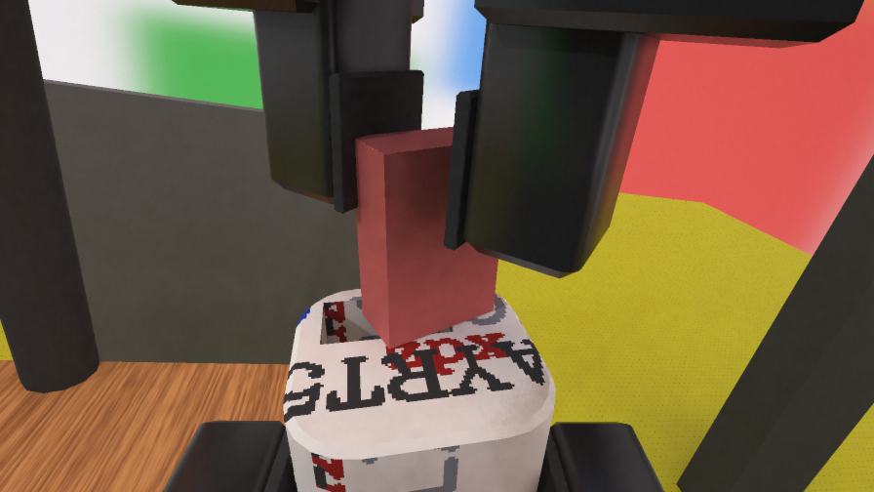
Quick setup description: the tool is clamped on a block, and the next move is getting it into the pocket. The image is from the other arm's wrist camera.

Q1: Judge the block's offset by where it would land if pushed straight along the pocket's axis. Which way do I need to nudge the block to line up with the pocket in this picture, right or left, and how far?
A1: Left, 6 mm
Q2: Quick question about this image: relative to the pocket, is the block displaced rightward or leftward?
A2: It's displaced rightward.
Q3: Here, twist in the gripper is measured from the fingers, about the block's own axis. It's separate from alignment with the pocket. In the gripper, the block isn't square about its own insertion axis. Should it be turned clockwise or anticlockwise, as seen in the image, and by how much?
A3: anticlockwise, 26°
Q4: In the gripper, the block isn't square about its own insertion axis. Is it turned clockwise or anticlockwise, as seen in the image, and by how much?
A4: clockwise, 26°
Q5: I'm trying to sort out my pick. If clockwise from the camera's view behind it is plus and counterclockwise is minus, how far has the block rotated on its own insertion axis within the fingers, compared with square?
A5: 26°
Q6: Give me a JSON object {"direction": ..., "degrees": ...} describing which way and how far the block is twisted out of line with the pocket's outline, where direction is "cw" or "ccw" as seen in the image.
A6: {"direction": "ccw", "degrees": 21}
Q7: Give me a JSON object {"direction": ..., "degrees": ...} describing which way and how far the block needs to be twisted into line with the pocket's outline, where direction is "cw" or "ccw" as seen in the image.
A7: {"direction": "cw", "degrees": 21}
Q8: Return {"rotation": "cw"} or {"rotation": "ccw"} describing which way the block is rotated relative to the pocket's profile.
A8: {"rotation": "ccw"}
